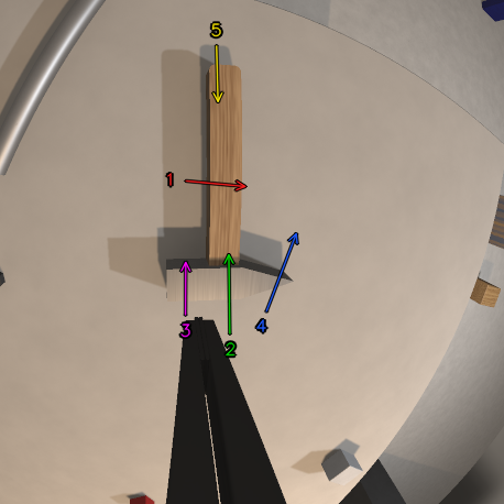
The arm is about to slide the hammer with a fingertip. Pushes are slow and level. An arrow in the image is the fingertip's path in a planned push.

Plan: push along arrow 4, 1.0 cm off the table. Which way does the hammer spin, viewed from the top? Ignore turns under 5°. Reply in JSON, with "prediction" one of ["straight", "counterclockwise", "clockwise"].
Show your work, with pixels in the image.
The push goes from (266, 311) to (296, 233).
In the image, it goes mostly up.
The center of mass is at (218, 268).
The push's line passes right of the center of mass.
Pushing up, right of the center of mass, turns it counterclockwise.
Answer: {"prediction": "counterclockwise"}
